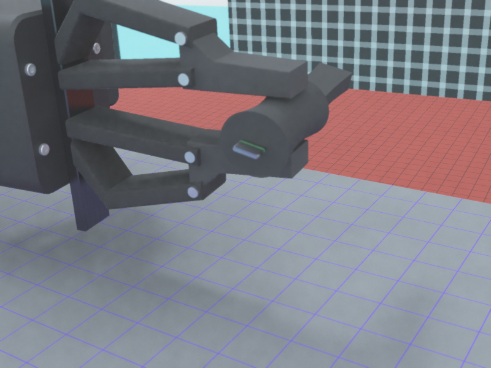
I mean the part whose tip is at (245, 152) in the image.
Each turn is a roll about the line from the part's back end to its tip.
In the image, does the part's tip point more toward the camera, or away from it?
toward
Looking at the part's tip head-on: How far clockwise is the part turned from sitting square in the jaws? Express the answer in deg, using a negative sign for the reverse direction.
14
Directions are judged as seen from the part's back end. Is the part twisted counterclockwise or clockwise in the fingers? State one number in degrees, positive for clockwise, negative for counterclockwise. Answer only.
-14
